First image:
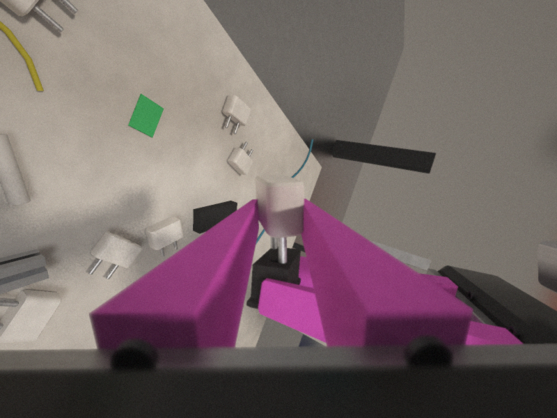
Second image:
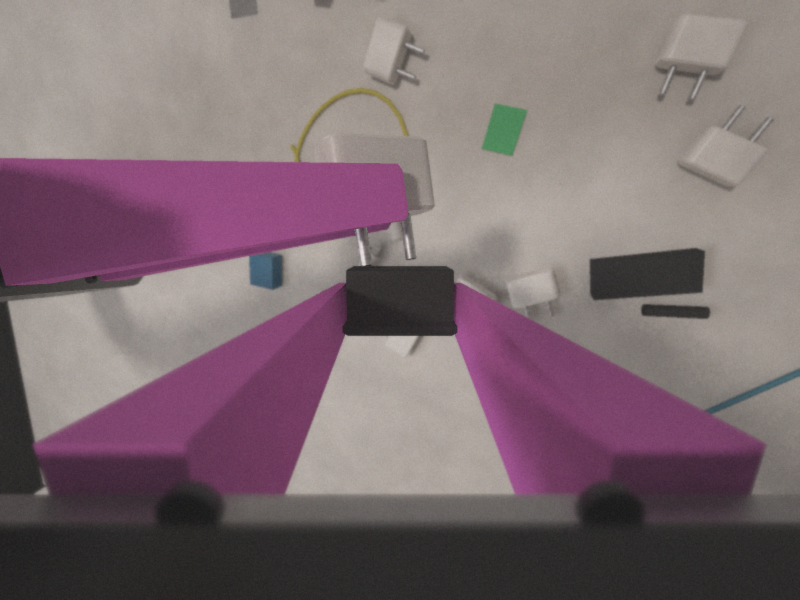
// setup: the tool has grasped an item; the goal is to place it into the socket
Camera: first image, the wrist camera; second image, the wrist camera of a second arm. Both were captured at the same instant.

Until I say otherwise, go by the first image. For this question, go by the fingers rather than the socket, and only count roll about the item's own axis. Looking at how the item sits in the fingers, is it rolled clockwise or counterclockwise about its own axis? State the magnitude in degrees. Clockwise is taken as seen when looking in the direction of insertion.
Counterclockwise, 14°
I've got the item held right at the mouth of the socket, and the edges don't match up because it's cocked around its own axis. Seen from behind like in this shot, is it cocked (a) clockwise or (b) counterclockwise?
b
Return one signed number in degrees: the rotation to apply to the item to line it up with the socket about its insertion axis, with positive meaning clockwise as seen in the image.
29
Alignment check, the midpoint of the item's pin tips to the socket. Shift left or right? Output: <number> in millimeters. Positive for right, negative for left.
0.8
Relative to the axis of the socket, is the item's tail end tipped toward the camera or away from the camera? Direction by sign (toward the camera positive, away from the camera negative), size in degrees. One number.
7
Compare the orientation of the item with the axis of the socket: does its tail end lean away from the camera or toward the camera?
Toward
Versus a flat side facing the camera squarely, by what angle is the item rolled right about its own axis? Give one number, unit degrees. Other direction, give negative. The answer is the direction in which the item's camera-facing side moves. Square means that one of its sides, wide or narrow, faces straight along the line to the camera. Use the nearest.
14
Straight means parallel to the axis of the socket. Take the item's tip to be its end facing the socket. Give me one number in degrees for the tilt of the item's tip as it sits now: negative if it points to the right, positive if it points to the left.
-5°
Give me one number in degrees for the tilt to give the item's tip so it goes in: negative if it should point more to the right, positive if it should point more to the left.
+5°
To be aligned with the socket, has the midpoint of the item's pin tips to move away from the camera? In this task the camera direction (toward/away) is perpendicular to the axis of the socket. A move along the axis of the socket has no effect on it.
Yes
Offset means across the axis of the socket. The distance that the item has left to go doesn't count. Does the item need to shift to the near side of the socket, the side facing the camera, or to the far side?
far
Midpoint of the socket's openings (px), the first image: [279, 255]
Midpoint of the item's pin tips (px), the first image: [278, 254]
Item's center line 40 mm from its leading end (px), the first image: [277, 184]
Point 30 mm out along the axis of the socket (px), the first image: [283, 204]
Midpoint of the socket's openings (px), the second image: [399, 267]
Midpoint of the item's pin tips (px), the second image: [389, 262]
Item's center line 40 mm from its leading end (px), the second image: [373, 152]
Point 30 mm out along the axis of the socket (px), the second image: [399, 184]
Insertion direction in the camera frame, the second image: [0.00, 0.99, 0.17]
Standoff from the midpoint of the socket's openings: 1.7 mm
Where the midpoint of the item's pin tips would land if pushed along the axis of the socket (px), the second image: [389, 267]
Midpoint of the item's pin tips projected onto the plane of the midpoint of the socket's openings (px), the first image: [277, 257]
